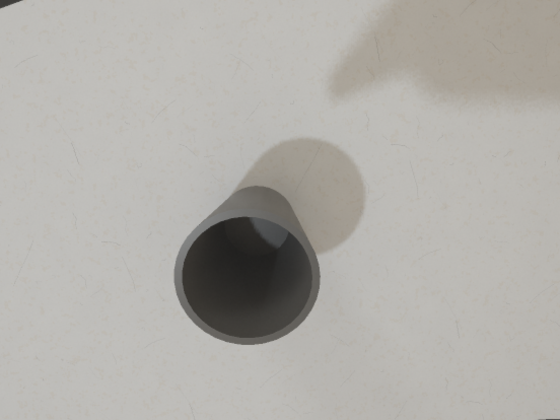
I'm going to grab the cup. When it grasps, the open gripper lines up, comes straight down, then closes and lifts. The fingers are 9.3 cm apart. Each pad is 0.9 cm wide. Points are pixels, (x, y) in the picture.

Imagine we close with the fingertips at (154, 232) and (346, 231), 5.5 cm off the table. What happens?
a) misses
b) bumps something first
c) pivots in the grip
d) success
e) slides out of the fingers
d
